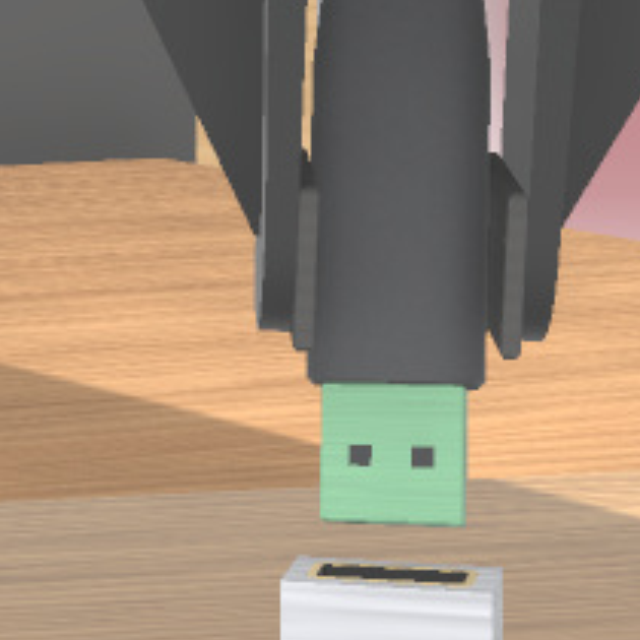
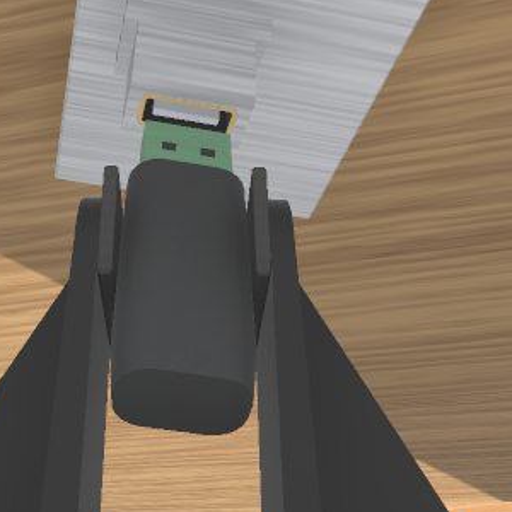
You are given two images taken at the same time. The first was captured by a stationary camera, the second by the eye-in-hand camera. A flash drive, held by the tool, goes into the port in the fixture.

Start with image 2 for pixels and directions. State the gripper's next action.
Tilt the flash drive's back end 15 degrees farther from the camera, pivoting on its tip. Then push it straight in.
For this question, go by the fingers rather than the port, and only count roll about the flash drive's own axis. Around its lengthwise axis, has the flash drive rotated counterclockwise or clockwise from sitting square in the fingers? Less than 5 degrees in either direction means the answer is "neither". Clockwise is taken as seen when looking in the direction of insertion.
Clockwise
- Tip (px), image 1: (392, 524)
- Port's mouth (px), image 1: (392, 574)
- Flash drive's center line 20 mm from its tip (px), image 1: (396, 294)
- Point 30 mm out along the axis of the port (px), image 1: (393, 229)
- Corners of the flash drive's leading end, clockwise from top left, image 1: (318, 519), (462, 525), (466, 528), (325, 522)
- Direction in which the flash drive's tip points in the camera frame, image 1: [-0.05, 0.99, -0.14]
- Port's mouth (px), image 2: (186, 116)
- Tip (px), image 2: (185, 139)
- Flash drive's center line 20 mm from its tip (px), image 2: (184, 231)
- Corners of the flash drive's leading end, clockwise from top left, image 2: (146, 118), (230, 133), (223, 159), (140, 145)
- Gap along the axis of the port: 4.4 mm
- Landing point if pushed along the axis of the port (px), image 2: (186, 116)
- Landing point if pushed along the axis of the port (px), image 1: (392, 574)
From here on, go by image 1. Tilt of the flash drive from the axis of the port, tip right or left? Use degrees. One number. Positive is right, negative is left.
-1
